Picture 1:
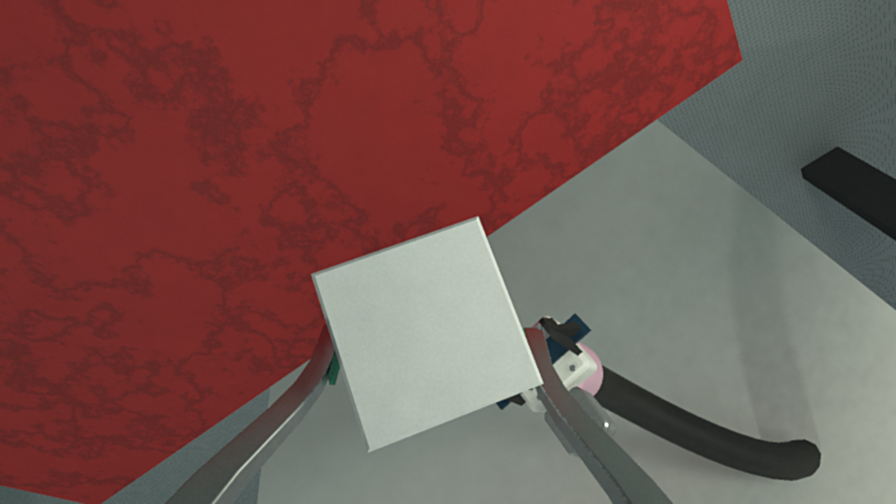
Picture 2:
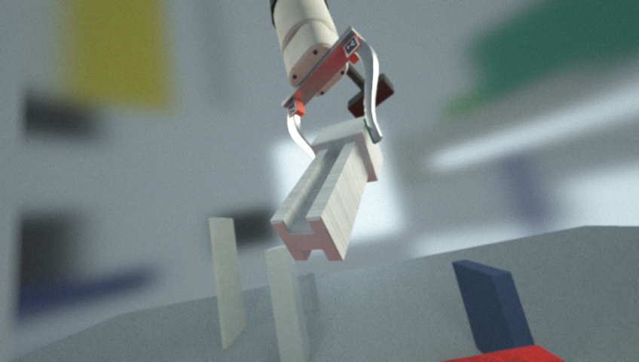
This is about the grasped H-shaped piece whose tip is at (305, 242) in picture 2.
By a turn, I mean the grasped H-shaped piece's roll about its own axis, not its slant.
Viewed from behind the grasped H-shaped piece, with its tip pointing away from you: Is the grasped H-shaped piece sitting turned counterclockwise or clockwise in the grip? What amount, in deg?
22° counterclockwise
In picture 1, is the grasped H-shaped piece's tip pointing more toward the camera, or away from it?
Away
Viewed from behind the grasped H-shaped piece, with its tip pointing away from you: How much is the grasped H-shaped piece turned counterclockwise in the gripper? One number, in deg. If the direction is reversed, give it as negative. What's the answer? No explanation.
22
